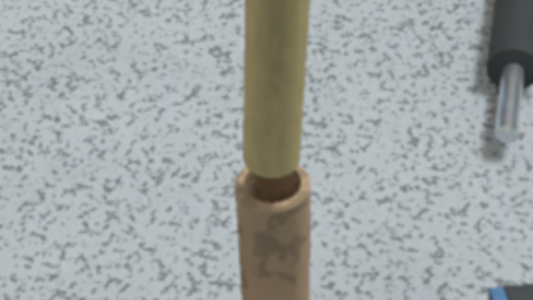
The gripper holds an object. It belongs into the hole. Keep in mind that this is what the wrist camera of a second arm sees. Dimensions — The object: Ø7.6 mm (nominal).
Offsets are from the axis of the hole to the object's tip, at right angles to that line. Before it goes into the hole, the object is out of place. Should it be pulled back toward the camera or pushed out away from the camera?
Pushed out
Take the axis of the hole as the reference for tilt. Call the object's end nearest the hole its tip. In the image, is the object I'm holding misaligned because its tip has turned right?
No
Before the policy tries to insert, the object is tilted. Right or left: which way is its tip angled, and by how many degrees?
Left, 3 degrees
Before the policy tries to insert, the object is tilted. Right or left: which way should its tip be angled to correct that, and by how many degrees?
Right, 3 degrees
